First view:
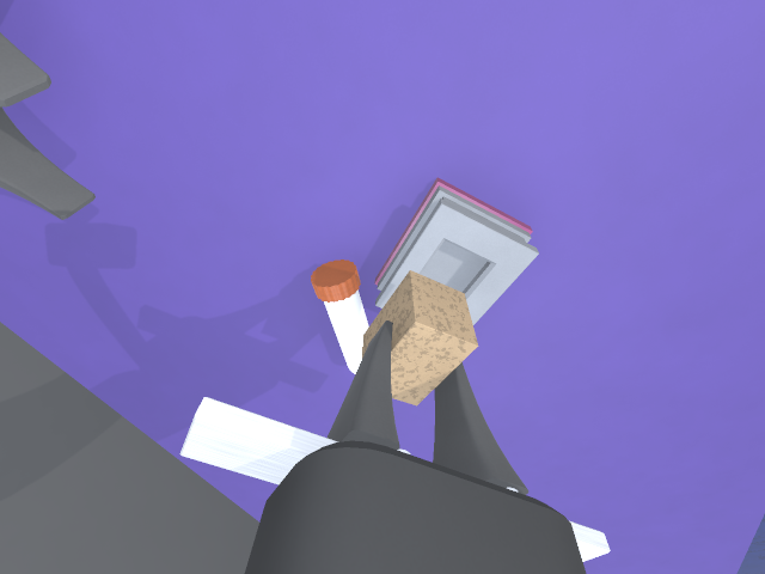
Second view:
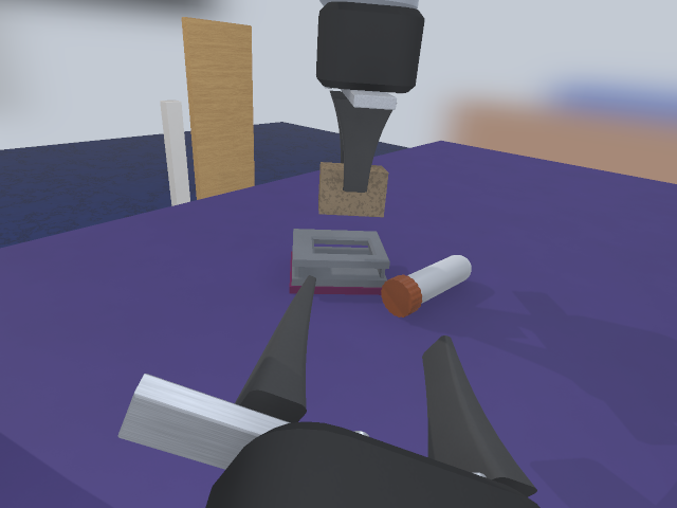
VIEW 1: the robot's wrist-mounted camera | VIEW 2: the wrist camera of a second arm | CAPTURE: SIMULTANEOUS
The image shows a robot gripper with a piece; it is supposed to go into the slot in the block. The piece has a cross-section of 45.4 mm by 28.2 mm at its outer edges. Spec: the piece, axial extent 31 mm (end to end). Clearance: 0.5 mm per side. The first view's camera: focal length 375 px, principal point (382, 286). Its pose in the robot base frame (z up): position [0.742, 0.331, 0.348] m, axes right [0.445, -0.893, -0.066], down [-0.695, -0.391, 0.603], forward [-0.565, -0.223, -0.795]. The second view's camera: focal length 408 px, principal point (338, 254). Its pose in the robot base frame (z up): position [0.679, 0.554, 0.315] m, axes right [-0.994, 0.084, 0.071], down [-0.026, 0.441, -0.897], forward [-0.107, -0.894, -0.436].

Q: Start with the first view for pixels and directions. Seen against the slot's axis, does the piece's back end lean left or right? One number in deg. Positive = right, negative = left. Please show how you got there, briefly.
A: Leading end at (411, 314)
30 mm back along its center line: (416, 366)
If it were straight, that would be at (410, 363)
The difference has a component of 4.8 px right
At about 2.46 px/mm, that's 4.8 / 2.46 = 2.0 mm
Its back end leans asin(2.0 / 30) = 4° that way, so its leading end points left
=> +4
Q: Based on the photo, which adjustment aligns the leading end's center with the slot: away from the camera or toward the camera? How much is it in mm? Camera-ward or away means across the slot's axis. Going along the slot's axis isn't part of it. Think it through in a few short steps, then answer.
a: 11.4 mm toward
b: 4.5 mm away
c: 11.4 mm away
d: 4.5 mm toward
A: The first view: leading end at (411, 314), slot at (444, 284)
The second view: leading end at (349, 210), slot at (342, 245)
Let g be the gap along the axis, d the offset away from the first view's camera, and s the offset to the right in the first view
s ≈ -17.9 mm
In the first view it looks 12.5 mm out along the axis: 0.6 g + 0.8 d + 0.06 s = 12.5
In the second view it looks 25.6 mm out along the axis: 0.91 g + 0.27 d + 0.32 s = 25.6
Solving: g = 37.8 mm, d = -11.4 mm
=> c
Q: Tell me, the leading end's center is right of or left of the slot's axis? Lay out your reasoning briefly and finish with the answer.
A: Leading end at (411, 314), slot at (444, 284)
Gap along the axis ≈ 37.8 mm
Pushed straight in, it lands at (411, 269)
Its miss has a component of 32.5 px left
Scale that way ≈ 1.81 px/mm
Offset = 32.5 / 1.81 = 18.0 mm
=> Left
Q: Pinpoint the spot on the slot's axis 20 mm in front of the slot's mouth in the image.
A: (447, 307)
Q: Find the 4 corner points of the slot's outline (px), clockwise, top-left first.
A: (444, 242), (491, 265), (444, 320), (402, 302)
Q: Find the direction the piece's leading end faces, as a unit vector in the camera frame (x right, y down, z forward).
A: [-0.01, -0.64, 0.77]
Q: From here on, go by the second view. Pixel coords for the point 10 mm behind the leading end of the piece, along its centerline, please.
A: (350, 197)
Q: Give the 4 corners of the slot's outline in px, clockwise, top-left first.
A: (313, 237), (368, 238), (373, 253), (315, 252)
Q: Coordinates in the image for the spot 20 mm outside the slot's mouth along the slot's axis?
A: (344, 222)
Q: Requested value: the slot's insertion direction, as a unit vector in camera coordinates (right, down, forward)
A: [-0.07, 0.90, 0.44]
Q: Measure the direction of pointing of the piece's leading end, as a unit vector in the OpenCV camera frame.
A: [-0.07, 0.93, 0.36]
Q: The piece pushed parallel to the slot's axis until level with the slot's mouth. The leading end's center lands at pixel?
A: (345, 256)
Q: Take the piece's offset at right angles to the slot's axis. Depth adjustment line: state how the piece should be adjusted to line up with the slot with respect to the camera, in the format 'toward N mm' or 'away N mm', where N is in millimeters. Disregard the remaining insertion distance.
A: away 21.2 mm
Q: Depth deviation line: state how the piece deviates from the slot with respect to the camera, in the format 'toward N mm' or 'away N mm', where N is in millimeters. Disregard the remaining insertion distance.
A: toward 21.2 mm
